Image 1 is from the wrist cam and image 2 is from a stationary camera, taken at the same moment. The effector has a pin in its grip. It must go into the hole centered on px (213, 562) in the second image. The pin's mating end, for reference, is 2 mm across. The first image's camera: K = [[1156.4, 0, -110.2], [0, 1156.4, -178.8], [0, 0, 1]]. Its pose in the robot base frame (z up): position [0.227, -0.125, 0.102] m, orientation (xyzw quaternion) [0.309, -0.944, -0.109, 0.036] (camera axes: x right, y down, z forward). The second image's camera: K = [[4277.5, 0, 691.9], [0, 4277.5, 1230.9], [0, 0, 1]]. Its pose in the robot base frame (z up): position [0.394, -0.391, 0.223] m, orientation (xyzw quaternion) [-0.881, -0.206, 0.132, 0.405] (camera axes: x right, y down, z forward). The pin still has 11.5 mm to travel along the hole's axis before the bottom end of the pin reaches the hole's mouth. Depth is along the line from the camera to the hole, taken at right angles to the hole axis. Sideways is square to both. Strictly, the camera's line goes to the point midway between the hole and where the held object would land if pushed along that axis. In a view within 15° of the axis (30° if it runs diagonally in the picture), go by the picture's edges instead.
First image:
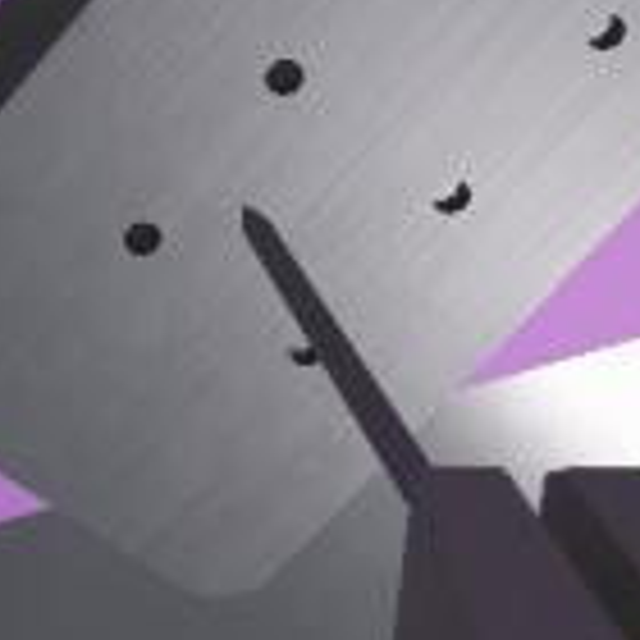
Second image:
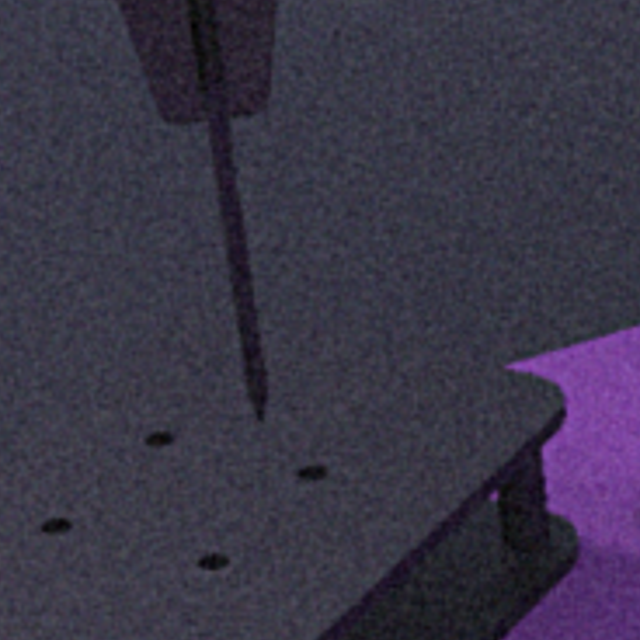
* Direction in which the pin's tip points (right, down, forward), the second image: [0.05, 0.71, 0.70]
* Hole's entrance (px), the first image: (284, 77)
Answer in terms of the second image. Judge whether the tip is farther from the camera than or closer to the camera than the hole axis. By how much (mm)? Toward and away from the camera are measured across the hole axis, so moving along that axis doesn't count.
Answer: 4.2 mm farther
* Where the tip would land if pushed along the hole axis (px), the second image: (277, 530)
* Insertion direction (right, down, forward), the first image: [0.00, -0.23, 0.97]
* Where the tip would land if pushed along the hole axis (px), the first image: (200, 127)
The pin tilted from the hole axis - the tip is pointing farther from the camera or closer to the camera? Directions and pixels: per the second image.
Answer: Farther
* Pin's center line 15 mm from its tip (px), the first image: (321, 330)
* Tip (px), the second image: (261, 422)
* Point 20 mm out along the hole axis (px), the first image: (391, 218)
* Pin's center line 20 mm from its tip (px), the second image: (234, 234)
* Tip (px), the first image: (243, 206)
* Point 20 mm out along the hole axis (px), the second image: (182, 371)
